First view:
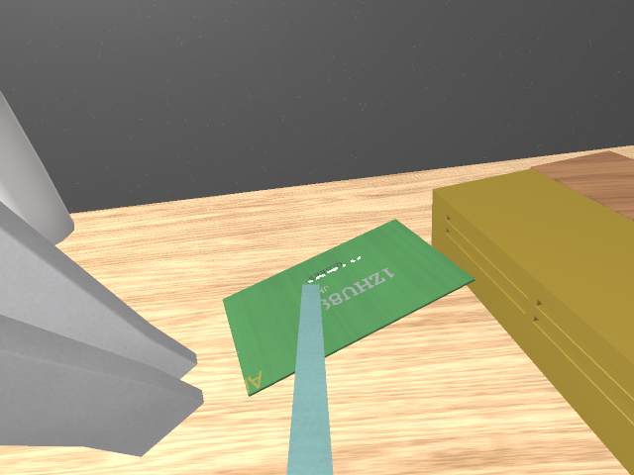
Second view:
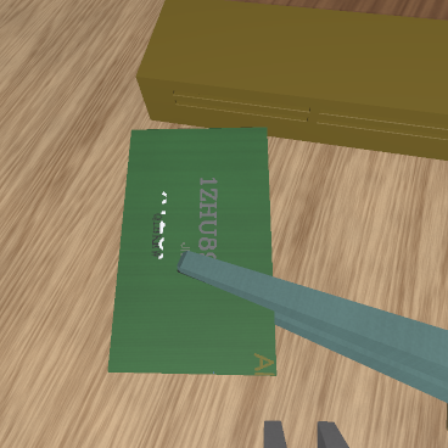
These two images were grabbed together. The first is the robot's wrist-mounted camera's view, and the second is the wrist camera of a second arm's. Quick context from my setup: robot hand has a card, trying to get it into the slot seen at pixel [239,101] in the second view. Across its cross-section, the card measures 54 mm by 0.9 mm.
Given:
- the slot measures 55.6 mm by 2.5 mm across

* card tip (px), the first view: (430, 245)
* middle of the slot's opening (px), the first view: (480, 250)
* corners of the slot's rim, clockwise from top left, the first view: (446, 215), (528, 291), (527, 297), (446, 220)
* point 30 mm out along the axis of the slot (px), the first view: (404, 267)
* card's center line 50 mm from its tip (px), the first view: (320, 298)
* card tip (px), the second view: (198, 128)
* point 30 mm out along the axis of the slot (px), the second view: (225, 166)
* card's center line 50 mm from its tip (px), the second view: (194, 257)
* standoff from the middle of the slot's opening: 0.0136 m
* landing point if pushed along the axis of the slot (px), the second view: (205, 101)
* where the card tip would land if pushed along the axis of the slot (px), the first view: (461, 238)

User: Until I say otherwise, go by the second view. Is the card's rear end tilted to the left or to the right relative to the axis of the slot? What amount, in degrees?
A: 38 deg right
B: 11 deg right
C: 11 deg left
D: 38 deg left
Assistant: B

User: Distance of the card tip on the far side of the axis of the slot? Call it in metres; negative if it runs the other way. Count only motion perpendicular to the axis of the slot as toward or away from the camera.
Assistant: 0.0054

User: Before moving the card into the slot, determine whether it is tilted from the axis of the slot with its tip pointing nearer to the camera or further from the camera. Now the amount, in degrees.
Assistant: nearer, 7 deg

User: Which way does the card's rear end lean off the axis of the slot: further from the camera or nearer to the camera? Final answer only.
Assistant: further
